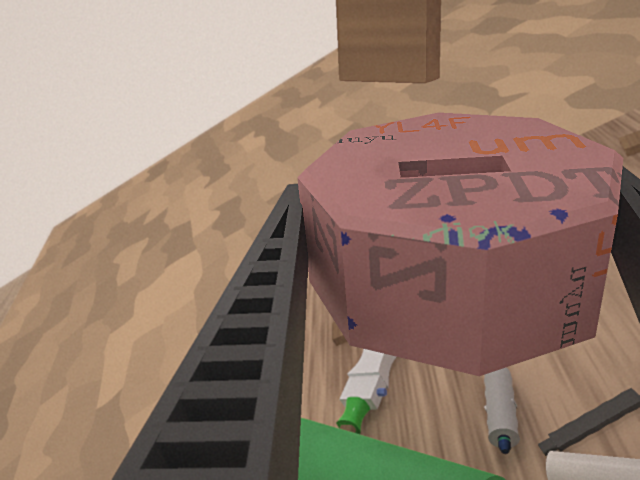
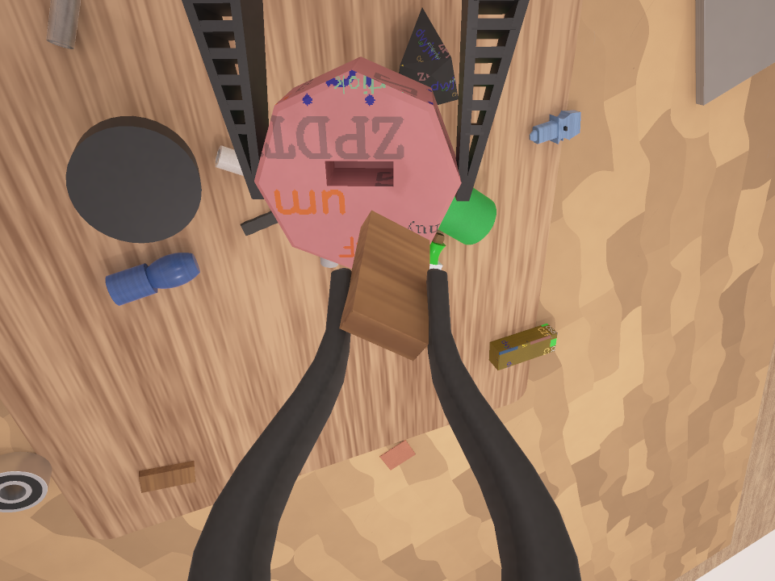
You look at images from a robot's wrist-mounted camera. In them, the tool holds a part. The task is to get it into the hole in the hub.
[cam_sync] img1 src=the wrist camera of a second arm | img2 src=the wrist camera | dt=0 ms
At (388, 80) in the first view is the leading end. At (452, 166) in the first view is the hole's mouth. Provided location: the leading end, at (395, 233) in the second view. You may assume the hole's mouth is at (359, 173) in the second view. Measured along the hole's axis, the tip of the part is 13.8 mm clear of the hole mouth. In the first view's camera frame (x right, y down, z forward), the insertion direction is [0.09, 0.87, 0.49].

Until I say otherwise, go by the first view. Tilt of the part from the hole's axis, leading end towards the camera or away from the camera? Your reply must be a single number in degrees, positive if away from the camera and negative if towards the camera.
-7
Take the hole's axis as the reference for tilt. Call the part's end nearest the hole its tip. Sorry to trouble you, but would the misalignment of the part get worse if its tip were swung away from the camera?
No
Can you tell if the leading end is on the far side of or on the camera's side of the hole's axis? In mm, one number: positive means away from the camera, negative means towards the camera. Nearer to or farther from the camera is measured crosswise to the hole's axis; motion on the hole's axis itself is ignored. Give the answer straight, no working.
+11
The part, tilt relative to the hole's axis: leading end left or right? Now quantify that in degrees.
1 deg left
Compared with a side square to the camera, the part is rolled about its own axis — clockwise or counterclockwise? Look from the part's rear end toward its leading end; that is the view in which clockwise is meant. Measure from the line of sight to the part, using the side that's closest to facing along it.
Clockwise
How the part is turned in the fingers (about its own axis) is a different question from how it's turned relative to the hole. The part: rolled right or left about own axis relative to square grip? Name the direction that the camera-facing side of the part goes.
Left
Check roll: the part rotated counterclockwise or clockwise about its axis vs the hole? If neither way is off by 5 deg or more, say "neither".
Clockwise
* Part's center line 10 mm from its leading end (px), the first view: (387, 25)
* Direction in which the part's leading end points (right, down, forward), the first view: [0.06, 0.92, 0.38]
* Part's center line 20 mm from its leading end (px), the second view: (390, 277)
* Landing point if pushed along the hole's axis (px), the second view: (397, 213)
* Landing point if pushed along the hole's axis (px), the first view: (390, 146)
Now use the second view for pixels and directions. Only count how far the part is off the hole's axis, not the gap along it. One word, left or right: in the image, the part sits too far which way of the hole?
right
